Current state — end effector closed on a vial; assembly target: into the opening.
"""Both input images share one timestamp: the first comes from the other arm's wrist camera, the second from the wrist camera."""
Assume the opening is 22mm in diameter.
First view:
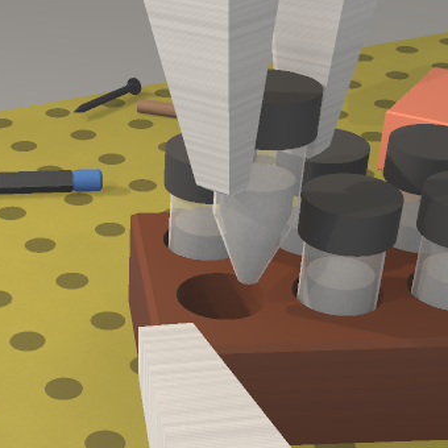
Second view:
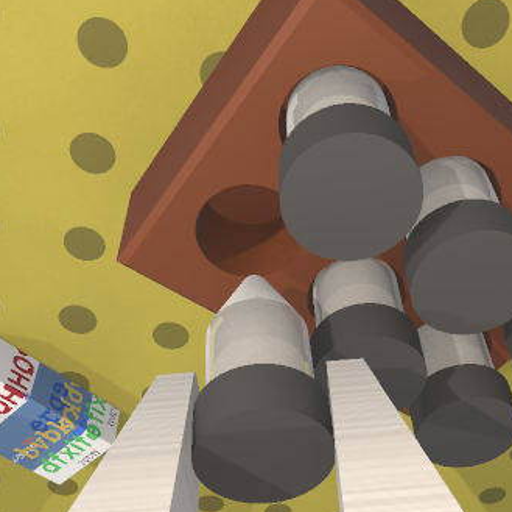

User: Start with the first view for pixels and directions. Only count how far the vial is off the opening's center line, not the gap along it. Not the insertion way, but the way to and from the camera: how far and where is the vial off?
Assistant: 4.3 mm too close to the camera
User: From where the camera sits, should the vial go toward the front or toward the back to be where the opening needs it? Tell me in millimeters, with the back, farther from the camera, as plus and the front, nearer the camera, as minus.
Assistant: +4.3 mm
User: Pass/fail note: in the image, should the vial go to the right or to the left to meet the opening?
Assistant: To the left
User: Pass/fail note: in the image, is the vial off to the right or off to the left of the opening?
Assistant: Off to the right
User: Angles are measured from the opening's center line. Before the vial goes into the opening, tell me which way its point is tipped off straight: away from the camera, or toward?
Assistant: Toward
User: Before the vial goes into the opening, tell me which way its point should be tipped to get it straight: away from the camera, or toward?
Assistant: Away
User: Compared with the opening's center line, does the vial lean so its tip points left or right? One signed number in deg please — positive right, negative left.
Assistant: -1
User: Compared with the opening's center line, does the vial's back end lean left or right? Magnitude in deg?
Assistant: Right, 1°
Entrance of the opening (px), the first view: (221, 295)
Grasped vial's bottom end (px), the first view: (247, 279)
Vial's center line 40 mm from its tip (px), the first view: (265, 114)
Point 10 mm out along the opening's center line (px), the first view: (224, 259)
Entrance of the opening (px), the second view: (250, 233)
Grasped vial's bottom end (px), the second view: (254, 284)
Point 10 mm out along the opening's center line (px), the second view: (250, 262)
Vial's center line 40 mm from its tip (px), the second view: (263, 429)
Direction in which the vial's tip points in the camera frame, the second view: [-0.11, -0.69, 0.71]
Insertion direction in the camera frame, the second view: [-0.07, -0.71, 0.70]
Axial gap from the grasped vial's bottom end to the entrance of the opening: 7.5 mm
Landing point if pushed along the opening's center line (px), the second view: (254, 262)
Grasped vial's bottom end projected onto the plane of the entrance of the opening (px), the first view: (245, 306)
